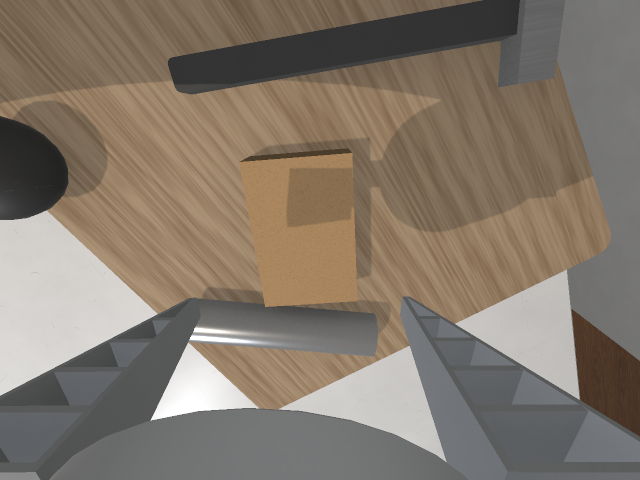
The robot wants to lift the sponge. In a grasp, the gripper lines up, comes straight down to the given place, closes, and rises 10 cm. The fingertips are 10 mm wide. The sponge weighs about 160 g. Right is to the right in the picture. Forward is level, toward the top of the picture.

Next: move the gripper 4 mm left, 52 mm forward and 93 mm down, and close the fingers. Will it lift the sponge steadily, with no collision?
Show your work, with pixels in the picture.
Open fingertips: [234, 157] and [367, 156]
Their height above the table: 8 mm
Way in: clear.
The fingers overlap it by 21 mm from their tips.
Width at the pads: 67 mm
Once gripped, the pads press on it head-on.
Weight: about 160 g
Center of mass: [305, 230], 51 mm horizontally from the middle of where it's gripped
The pads can hold that.
Answer: Yes.

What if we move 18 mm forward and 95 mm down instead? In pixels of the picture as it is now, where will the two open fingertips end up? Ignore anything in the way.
[246, 206] and [370, 205]

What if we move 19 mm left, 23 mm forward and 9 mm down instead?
[155, 249] and [357, 248]

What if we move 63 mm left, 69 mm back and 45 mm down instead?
[148, 351] and [279, 351]

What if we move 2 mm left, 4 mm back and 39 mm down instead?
[223, 270] and [379, 269]
